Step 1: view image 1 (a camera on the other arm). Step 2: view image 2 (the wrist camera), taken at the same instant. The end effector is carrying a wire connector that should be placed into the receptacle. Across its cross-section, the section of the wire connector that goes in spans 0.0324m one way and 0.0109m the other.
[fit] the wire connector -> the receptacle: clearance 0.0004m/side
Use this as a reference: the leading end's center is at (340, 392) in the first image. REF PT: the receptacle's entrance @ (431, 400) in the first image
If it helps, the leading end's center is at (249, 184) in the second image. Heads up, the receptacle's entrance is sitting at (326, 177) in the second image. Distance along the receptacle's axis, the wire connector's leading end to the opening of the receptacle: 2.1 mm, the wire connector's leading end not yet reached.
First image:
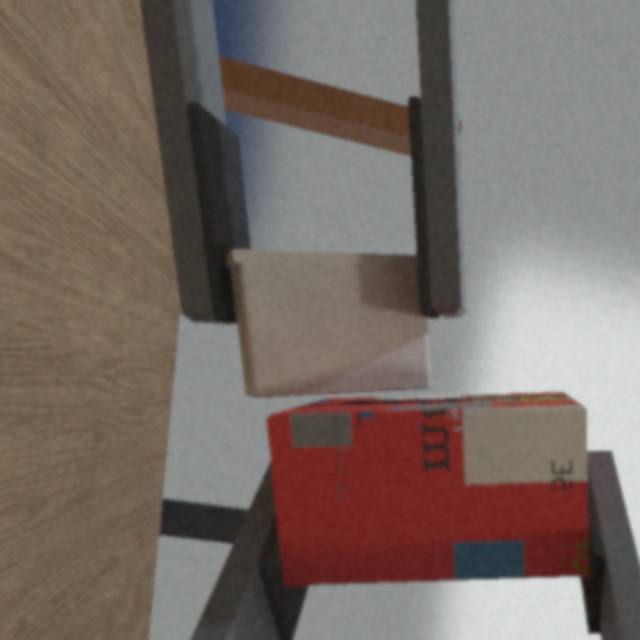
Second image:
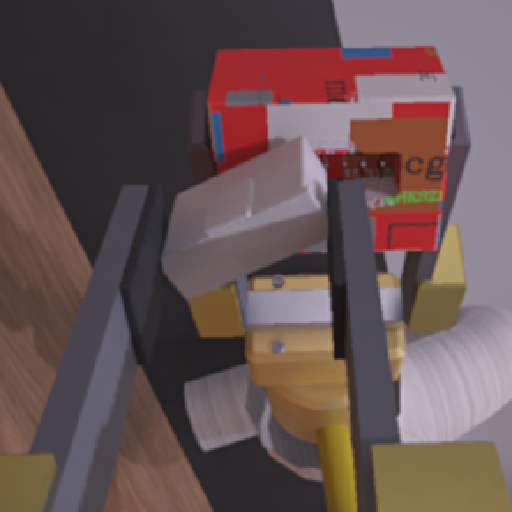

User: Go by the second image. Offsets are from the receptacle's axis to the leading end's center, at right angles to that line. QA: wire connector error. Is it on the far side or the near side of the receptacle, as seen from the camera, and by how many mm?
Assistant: Far side, 1.1 mm

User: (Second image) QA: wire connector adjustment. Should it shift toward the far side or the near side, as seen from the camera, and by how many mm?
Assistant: Near side, 1.1 mm

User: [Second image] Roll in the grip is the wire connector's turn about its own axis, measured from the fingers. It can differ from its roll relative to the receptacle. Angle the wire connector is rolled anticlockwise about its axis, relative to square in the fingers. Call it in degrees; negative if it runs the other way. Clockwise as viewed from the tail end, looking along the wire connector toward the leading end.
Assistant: 27

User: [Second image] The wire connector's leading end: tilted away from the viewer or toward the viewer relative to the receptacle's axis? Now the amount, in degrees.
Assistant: 0 degrees

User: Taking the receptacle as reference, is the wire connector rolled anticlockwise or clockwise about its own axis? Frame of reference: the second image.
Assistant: anticlockwise

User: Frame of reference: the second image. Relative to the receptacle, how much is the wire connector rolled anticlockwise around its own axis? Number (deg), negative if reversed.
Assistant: 27
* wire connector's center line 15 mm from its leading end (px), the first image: (333, 307)
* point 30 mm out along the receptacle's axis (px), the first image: (422, 227)
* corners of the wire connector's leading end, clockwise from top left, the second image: (174, 196), (303, 133), (327, 173), (201, 231)
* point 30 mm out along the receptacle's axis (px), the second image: (331, 258)
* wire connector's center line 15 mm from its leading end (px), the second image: (246, 223)
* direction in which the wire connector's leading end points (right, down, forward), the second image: [-0.03, -0.63, 0.78]
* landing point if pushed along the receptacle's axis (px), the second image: (250, 180)
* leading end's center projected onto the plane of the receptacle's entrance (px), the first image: (341, 403)

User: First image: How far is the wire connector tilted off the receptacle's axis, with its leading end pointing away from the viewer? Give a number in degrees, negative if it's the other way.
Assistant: 0
